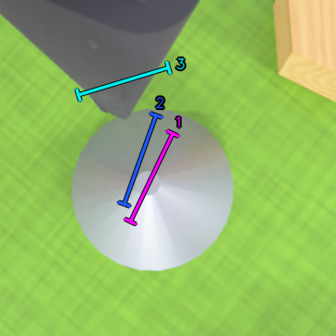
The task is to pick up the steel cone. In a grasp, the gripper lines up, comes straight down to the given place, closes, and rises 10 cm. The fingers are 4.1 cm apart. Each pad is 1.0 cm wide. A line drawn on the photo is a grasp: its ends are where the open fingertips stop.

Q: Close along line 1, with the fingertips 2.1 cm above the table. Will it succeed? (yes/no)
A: no
